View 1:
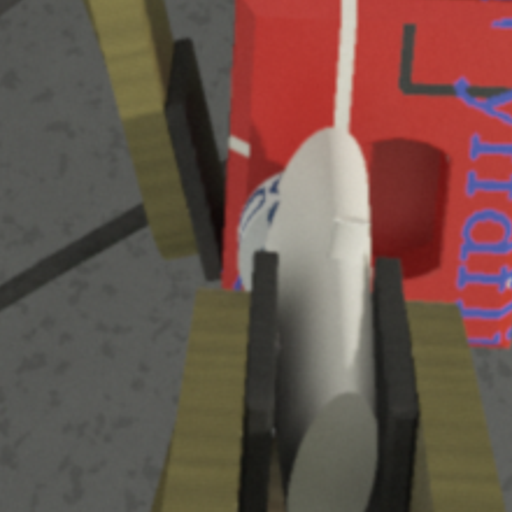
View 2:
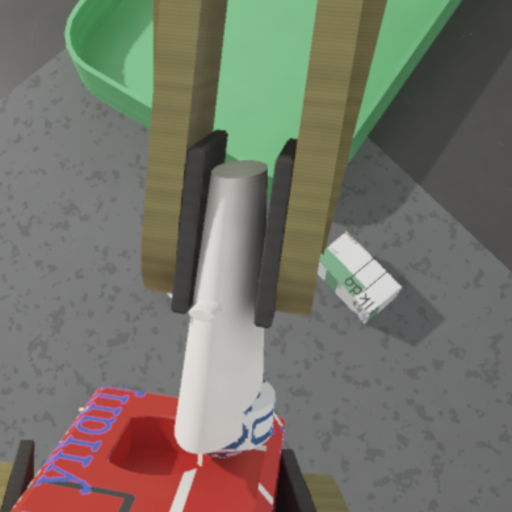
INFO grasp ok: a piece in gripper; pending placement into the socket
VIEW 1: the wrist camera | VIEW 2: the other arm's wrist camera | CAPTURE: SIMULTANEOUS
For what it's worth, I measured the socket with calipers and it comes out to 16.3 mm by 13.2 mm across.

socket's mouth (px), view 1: (395, 212)
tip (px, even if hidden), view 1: (308, 214)
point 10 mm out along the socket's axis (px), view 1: (406, 264)
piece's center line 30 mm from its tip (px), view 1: (325, 402)
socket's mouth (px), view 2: (154, 442)
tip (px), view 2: (217, 446)
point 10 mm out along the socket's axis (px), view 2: (158, 377)
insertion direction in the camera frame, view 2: [-0.05, 0.96, 0.26]
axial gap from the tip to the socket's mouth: 1.0 mm
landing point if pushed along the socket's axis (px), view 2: (217, 453)
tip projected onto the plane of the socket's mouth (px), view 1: (308, 209)
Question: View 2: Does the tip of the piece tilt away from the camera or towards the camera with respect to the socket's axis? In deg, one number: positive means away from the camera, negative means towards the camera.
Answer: 0.0
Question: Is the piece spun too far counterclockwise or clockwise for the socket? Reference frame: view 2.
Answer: Clockwise
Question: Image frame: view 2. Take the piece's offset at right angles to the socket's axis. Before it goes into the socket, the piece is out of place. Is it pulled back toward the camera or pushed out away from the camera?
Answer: Pulled back
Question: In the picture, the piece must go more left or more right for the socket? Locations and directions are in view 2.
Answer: More left
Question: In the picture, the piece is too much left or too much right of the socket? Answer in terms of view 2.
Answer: Too much right
